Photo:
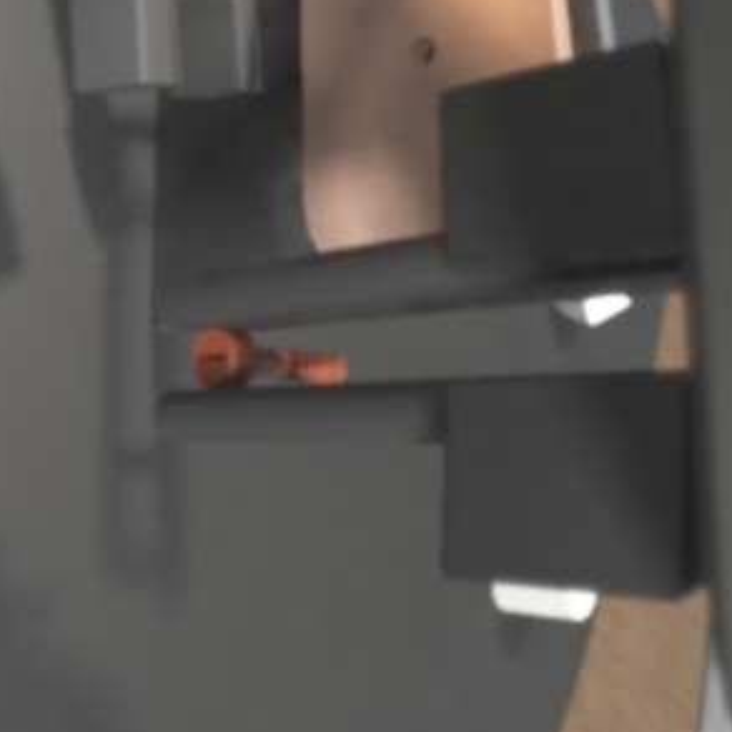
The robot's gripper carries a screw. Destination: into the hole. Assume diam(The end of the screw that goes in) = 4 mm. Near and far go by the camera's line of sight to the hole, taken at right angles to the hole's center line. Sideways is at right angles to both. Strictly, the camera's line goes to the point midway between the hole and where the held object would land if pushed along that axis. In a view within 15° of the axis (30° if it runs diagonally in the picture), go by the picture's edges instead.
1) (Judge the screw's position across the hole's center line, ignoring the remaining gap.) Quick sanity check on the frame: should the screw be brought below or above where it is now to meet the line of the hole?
Above

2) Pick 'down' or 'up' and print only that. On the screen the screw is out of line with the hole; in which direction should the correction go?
up

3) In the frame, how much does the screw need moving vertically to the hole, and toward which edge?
47 mm, toward the top edge
